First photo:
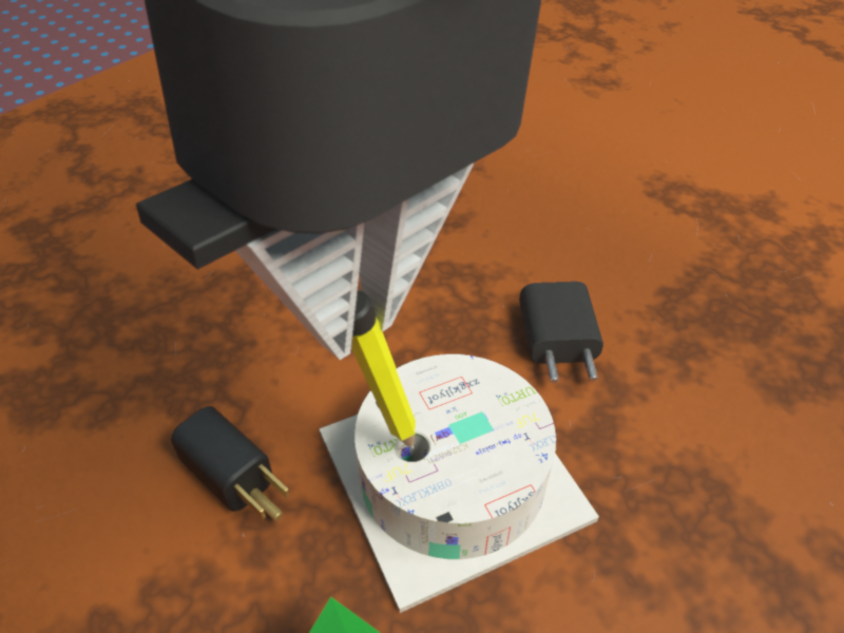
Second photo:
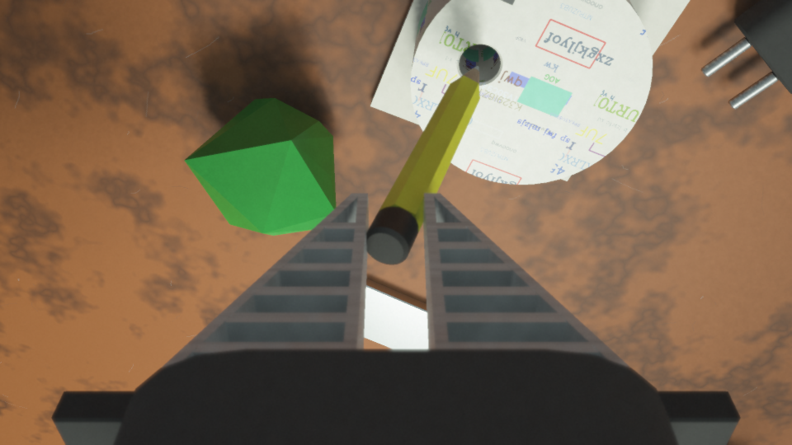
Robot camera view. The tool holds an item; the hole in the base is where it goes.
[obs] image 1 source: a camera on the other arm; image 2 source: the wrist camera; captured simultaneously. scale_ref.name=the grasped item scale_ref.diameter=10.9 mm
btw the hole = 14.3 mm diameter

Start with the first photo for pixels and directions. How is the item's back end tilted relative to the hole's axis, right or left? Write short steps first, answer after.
Leading end at (411, 448)
50 mm back along its center line: (387, 389)
If it were straight, that would be at (410, 370)
The difference has a component of 23.5 px left
At about 2.84 px/mm, that's 23.5 / 2.84 = 8.3 mm
Its back end leans asin(8.3 / 50) = 10° that way, so its leading end points right
So: left

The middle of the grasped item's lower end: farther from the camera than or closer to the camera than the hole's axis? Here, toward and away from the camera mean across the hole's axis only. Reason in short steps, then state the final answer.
The first photo: leading end at (411, 448), hole at (411, 446)
The second photo: leading end at (477, 67), hole at (479, 64)
Let g be the gap along the axis, d the offset away from the first photo's camera, and s the offset to the right in the first photo
s ≈ 0.0 mm
In the first photo it looks -0.8 mm out along the axis: 0.55 g + 0.84 d = -0.8
In the second photo it looks 0.8 mm out along the axis: 0.42 g - 0.56 d + 0.72 s = 0.8
Solving: g = 0.3 mm, d = -1.2 mm
So: closer

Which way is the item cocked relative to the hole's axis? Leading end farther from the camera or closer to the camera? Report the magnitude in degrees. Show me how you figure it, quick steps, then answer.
Leading end at (411, 448)
50 mm back along its center line: (387, 389)
If it were straight, that would be at (410, 370)
The difference has a component of 16.7 px closer to the camera
At about 2.24 px/mm, that's 16.7 / 2.24 = 7.5 mm
Its back end leans asin(7.5 / 50) = 9° that way, so its leading end points farther from the camera
So: 9 degrees farther
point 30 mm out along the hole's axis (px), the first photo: (411, 401)
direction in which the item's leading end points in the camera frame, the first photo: [0.16, 0.55, 0.82]
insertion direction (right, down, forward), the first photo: [0.00, 0.68, 0.73]
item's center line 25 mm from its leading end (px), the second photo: (461, 99)
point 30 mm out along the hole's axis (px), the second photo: (481, 106)
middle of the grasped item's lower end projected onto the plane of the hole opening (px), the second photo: (477, 66)
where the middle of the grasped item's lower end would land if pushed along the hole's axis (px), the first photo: (411, 448)

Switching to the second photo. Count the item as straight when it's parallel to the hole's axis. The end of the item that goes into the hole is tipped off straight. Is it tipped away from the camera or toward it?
away

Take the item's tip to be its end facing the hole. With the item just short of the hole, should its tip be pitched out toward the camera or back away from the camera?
Out toward the camera
